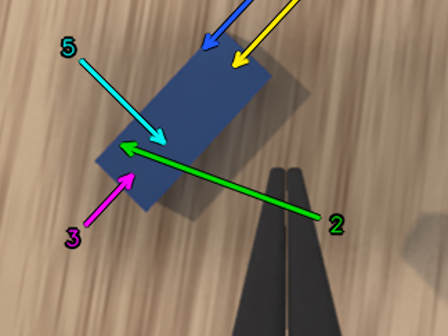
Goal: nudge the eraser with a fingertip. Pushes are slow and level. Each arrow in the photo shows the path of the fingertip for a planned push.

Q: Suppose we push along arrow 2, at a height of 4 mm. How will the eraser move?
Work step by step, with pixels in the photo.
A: The push goes from (318, 217) to (122, 145).
In the photo, it goes mostly left.
The center of mass is at (187, 116).
The push's line passes below the center of mass.
Pushing left, below the center of mass, turns it clockwise.
Answer: It slides, and turns clockwise by about 40° (seen from above).
